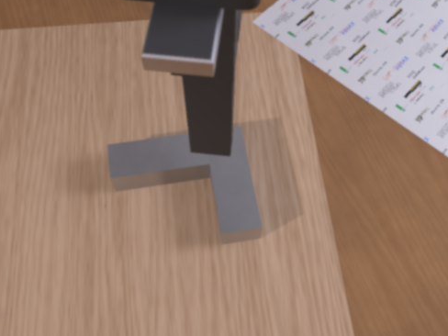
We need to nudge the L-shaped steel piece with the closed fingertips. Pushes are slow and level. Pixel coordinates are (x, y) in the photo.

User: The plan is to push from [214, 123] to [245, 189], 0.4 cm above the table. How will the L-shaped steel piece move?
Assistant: It slides, and turns clockwise by about 40° (seen from above).
